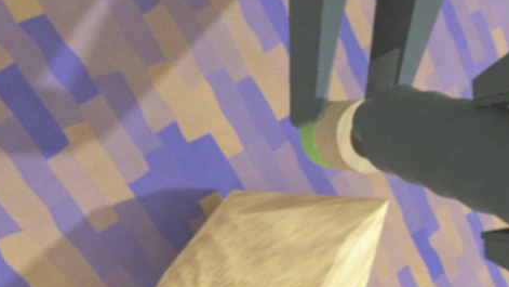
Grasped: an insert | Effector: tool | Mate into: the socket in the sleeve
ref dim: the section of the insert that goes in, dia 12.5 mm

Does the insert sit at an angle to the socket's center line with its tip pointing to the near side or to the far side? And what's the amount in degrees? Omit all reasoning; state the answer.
0.3 deg to the near side
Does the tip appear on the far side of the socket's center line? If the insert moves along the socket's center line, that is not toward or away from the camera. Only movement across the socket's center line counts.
no
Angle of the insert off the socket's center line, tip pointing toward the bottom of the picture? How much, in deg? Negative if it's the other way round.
-9.0
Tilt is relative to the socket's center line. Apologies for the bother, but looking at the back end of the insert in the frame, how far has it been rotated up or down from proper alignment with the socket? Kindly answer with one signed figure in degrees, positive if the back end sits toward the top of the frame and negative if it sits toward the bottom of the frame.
-9.0°
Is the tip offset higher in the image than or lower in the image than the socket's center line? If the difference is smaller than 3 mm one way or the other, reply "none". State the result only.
higher
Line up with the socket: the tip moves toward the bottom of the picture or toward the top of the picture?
down
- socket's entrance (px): (369, 136)
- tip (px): (370, 121)
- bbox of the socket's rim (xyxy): [349, 114, 387, 159]
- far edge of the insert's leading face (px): (388, 121)
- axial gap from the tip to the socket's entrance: 24 mm
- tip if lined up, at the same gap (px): (412, 139)
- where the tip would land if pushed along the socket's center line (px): (329, 120)
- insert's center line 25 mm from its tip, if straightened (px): (425, 121)
